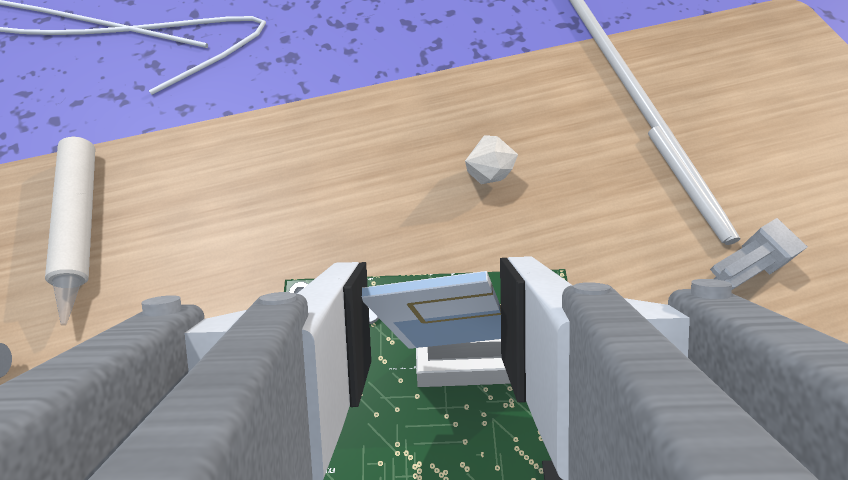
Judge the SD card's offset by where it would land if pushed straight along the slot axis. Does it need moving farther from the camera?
Yes.
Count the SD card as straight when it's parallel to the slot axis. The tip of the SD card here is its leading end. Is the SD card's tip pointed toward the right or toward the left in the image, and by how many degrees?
Toward the right, 14°
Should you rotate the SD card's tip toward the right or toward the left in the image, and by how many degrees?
Toward the left, 14°
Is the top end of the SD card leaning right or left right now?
Left
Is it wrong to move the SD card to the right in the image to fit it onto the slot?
No
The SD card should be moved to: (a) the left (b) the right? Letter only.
b
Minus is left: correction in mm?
5.6 mm
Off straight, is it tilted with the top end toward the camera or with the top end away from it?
Top toward
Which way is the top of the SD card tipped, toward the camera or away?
toward
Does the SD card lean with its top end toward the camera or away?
toward
